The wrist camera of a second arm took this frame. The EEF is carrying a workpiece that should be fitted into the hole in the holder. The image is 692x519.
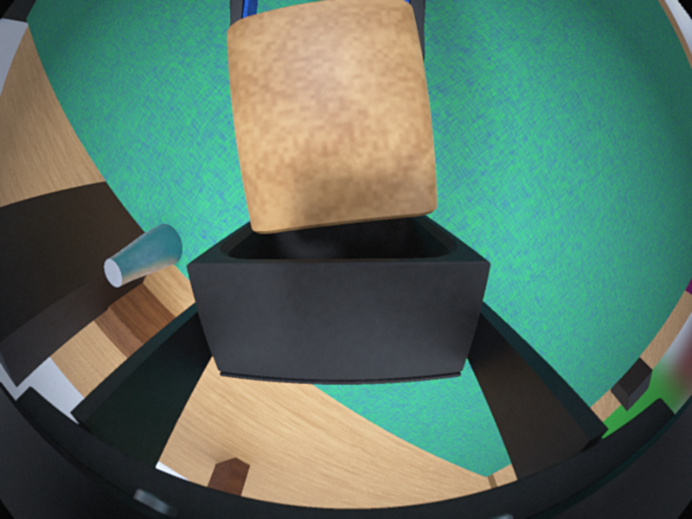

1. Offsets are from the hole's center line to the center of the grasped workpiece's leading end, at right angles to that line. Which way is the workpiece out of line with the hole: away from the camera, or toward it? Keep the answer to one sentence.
It is out of line away from the camera.
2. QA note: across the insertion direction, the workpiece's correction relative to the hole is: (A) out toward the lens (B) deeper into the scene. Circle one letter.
A
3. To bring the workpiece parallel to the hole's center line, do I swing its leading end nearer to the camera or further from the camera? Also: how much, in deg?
1° nearer
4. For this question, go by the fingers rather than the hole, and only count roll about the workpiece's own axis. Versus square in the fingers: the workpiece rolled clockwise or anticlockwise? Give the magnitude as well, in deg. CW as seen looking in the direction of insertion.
0°
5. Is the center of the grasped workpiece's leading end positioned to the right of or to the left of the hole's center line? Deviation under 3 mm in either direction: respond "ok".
ok
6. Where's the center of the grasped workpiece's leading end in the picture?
(344, 206)
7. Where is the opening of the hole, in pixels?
(339, 224)
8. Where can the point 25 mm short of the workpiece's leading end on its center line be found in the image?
(334, 127)
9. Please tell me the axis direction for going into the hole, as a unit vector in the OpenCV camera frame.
[0.01, 0.93, 0.35]
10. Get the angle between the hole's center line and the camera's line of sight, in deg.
77
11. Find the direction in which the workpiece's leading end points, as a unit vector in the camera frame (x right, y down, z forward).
[0.12, 0.92, 0.37]
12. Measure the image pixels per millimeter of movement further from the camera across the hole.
0.7
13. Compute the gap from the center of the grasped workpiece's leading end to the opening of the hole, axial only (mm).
5
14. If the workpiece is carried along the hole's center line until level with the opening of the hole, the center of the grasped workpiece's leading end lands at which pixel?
(344, 221)
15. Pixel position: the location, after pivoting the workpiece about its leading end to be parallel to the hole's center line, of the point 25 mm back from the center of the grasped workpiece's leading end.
(343, 127)
